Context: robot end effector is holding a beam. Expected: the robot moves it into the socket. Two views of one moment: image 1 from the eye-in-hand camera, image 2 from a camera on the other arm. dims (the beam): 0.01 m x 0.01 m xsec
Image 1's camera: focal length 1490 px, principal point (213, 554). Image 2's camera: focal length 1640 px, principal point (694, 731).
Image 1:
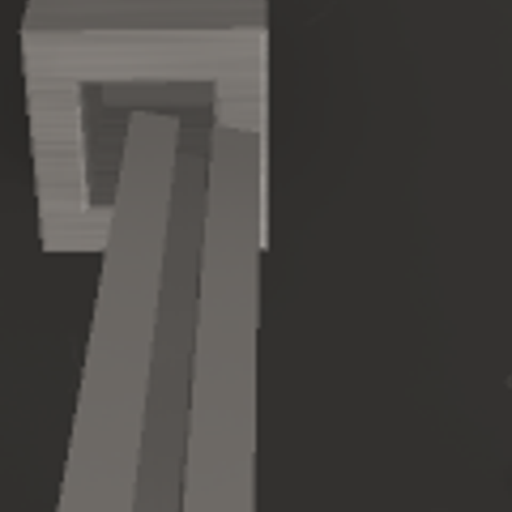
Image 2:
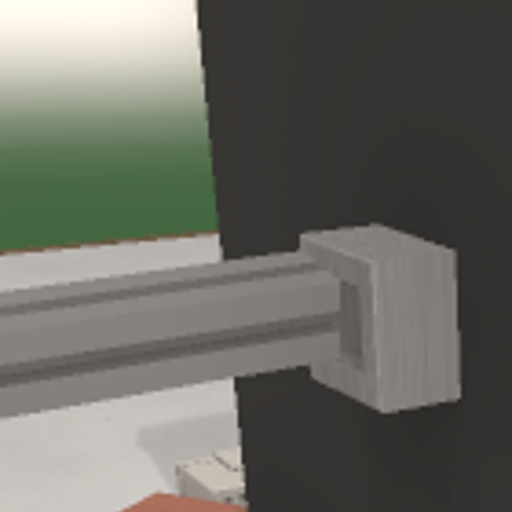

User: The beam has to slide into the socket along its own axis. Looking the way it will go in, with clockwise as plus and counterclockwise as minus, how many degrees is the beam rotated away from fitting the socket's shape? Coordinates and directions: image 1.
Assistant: +11°
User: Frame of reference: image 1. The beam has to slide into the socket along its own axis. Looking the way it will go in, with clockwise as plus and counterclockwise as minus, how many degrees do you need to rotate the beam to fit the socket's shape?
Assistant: -11°
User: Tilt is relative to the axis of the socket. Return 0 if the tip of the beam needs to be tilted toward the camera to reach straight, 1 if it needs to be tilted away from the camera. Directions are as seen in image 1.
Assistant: 0
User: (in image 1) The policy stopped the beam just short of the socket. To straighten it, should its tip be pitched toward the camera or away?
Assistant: Its tip should be pitched toward the camera.
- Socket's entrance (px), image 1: (148, 147)
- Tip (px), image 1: (185, 181)
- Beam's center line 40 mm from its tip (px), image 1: (154, 483)
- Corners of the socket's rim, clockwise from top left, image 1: (77, 85), (213, 83), (216, 207), (87, 208)
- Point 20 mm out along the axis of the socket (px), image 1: (136, 276)
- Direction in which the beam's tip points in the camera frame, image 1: [0.03, -0.63, 0.77]
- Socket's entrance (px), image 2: (339, 323)
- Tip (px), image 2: (321, 304)
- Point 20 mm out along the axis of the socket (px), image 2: (189, 345)
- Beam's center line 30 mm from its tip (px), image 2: (81, 342)
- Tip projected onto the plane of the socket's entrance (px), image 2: (343, 301)
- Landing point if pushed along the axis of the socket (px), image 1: (186, 163)
